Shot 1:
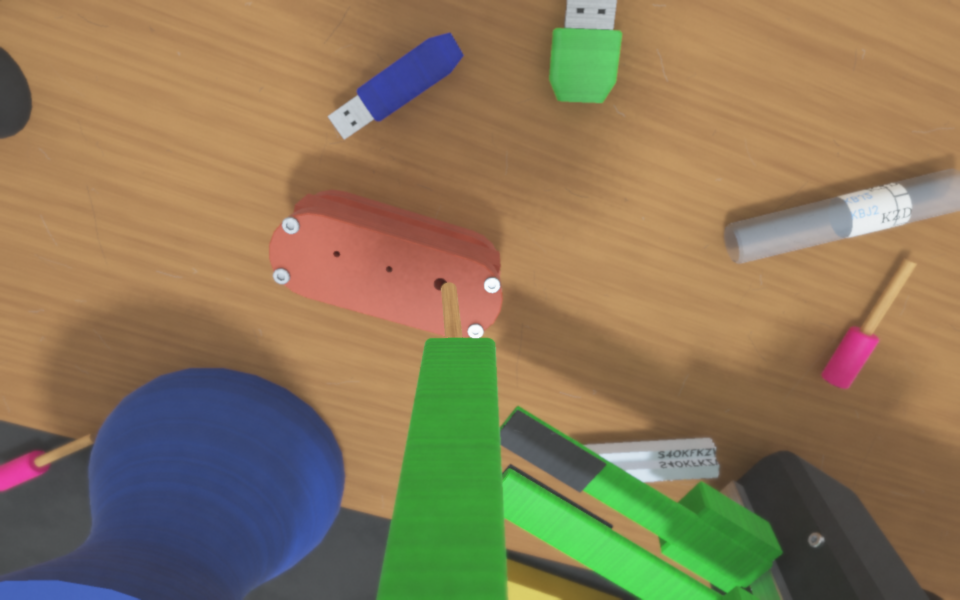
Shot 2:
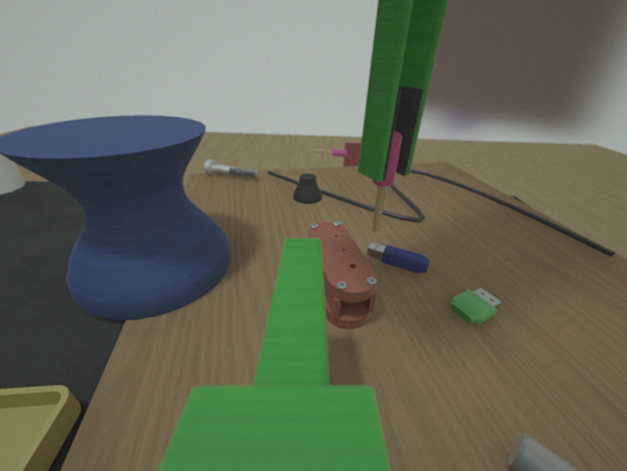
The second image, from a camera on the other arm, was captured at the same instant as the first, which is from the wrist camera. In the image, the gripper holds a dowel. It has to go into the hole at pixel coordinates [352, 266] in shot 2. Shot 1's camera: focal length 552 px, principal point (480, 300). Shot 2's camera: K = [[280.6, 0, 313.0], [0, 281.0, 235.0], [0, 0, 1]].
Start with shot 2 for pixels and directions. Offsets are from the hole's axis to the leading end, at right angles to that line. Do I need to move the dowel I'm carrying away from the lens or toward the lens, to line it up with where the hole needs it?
I need to move it toward the lens.

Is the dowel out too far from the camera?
Yes

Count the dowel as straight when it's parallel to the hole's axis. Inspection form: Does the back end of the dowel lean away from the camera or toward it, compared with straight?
The back end leans 9.8° toward the camera.

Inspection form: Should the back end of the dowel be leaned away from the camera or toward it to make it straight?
The back end should be leaned 9.8° away from the camera.

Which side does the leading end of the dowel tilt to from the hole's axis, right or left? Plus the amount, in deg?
right, 1.5°
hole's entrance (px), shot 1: (440, 284)
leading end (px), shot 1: (448, 289)
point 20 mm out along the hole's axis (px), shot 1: (435, 312)
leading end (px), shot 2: (375, 229)
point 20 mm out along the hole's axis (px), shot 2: (356, 237)
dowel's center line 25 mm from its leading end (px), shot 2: (381, 189)
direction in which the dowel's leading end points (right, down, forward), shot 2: [0.04, 0.74, 0.67]
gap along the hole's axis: 24.3 mm
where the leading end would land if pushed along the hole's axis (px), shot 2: (369, 265)
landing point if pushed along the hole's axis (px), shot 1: (453, 256)

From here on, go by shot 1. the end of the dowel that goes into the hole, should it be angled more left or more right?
right

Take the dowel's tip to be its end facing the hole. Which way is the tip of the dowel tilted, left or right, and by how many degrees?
Left, 7.1 degrees
